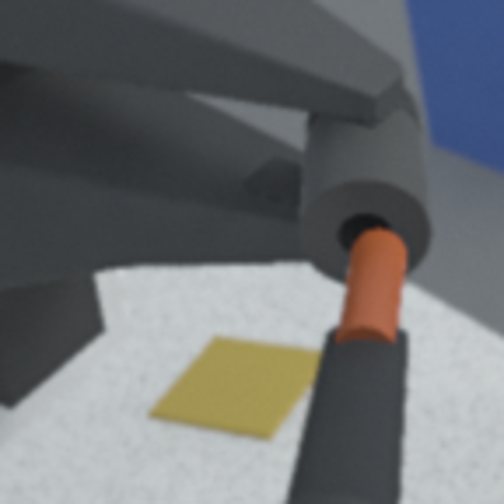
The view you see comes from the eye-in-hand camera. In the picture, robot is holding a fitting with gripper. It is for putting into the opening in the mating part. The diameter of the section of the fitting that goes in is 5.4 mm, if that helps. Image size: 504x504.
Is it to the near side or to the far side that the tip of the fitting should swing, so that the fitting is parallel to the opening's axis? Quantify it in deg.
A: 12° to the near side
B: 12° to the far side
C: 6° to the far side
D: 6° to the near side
A
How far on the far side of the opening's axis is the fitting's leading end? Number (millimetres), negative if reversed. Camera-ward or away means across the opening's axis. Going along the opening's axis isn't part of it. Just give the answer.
-0.5
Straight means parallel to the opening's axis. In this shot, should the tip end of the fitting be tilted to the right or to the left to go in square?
It should be tilted to the left.
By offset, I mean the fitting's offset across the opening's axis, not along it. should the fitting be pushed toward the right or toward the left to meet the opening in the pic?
toward the left
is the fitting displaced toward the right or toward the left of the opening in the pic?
toward the right
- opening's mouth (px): (365, 235)
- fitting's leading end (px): (379, 253)
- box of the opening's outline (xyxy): [337, 212, 392, 257]
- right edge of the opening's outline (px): (392, 234)
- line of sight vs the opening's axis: 37°
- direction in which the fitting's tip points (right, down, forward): [0.06, -0.27, 0.96]
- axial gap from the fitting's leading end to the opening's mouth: 3.7 mm
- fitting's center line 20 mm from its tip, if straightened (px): (384, 401)
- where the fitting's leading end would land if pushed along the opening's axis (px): (378, 231)
